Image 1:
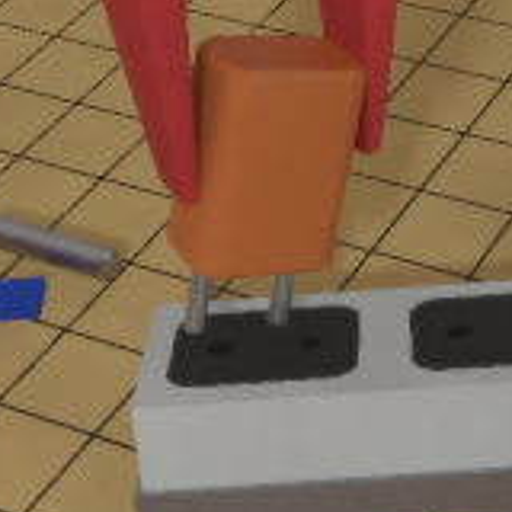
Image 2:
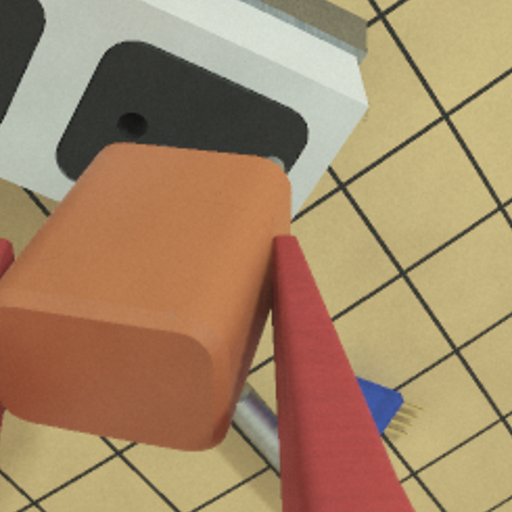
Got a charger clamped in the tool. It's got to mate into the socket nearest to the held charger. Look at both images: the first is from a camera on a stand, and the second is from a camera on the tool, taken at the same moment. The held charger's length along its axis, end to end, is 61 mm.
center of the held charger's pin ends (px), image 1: (235, 325)
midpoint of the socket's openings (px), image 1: (265, 344)
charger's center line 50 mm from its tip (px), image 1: (274, 104)
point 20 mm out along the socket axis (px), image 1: (256, 259)
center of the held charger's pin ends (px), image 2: (218, 160)
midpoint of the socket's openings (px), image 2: (180, 146)
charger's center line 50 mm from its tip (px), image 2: (127, 328)
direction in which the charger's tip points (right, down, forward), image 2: [0.25, -0.44, 0.86]
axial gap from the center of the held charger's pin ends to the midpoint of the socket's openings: 7.4 mm
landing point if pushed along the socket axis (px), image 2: (218, 138)
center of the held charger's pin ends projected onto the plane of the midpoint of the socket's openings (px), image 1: (239, 357)
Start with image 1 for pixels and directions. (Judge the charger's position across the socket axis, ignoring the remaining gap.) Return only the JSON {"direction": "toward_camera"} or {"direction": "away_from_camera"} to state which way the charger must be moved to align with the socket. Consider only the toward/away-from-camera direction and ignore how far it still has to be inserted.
{"direction": "away_from_camera"}
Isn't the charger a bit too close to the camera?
Yes
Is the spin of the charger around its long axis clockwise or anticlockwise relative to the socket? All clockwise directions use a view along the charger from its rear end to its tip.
anticlockwise
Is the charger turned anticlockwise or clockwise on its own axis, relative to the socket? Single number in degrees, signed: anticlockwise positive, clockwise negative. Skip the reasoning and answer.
+28.1
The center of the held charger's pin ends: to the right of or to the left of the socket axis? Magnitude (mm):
left, 5.7 mm
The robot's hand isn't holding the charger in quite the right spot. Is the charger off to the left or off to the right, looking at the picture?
It's off to the left.
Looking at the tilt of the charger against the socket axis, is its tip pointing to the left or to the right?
left
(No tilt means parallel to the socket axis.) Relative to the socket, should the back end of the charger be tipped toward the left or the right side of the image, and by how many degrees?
Toward the left side, 14.7 degrees
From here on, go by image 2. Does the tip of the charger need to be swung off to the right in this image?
No.
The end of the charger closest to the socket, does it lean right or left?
It leans right.
